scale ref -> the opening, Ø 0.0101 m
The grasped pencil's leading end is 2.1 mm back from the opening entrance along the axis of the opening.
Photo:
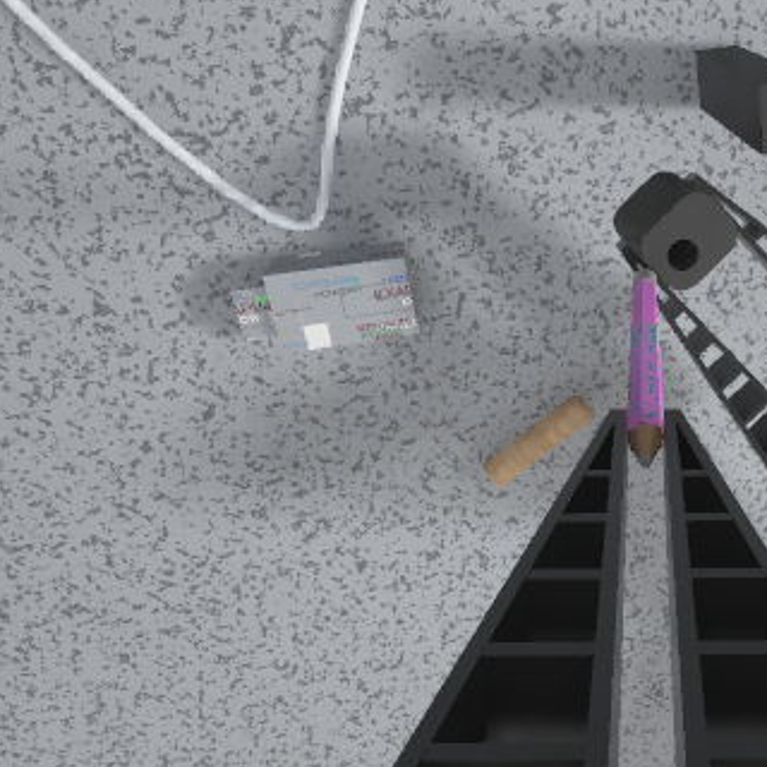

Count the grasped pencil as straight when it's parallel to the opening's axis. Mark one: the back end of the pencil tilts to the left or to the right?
left

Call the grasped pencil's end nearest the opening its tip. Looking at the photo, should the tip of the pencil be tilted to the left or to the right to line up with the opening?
To the left.

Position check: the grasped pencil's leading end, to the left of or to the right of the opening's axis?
left

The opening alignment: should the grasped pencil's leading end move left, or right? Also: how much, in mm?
right, 12.7 mm

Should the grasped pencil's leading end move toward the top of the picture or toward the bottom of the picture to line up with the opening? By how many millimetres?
up, 6.0 mm

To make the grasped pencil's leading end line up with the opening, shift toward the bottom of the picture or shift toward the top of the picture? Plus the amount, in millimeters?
up, 6.0 mm

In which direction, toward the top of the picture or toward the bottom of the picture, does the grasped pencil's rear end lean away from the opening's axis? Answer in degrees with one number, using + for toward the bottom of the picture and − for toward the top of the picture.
-2
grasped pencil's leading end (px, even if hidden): (644, 279)
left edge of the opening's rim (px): (667, 256)
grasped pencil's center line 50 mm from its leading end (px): (644, 332)
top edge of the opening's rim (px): (683, 239)
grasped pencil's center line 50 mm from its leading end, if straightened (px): (698, 338)
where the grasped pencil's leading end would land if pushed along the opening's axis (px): (642, 277)
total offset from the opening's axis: 14.1 mm
